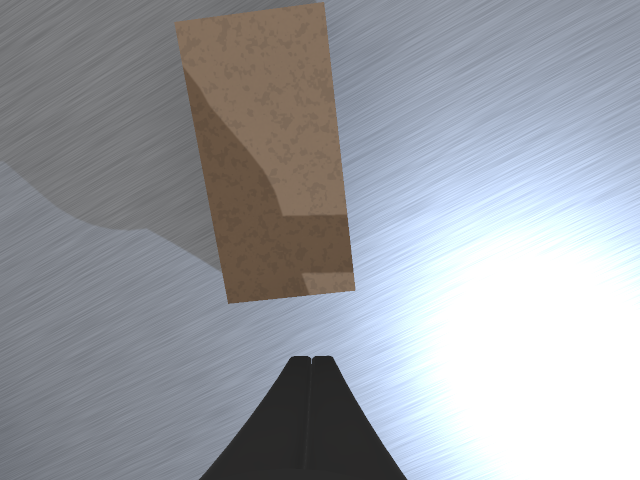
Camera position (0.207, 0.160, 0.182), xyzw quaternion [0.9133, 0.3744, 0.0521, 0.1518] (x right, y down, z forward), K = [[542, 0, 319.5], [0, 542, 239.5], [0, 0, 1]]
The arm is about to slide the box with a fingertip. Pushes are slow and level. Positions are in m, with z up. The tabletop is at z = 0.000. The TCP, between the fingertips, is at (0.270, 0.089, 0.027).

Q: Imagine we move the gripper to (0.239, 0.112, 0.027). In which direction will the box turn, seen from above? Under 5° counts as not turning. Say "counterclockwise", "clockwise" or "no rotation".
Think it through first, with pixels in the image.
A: The push goes from (312, 365) to (293, 256).
In the image, it goes mostly up.
The center of mass is at (278, 153). Projected to the push's height, it's at (276, 157).
The push's line passes through the center of mass.
Pushing up, through the center of mass, slides it with almost no turn.
Answer: no rotation

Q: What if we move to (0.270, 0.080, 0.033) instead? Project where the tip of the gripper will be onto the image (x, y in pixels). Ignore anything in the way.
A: (293, 390)

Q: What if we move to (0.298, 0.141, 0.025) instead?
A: (491, 314)
